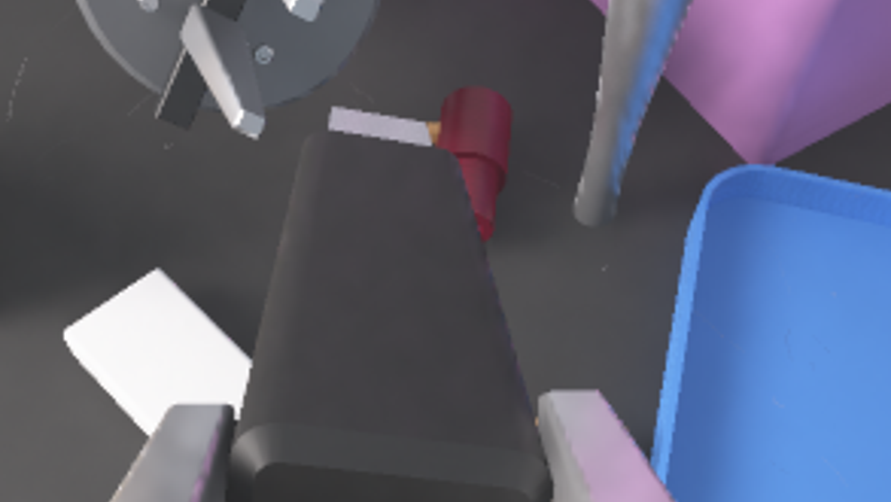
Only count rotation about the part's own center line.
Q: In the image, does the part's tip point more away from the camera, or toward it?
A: away
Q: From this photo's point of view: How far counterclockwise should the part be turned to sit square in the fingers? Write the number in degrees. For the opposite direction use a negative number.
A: 10
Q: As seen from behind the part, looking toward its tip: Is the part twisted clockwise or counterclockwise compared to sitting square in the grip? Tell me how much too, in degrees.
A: clockwise, 10°
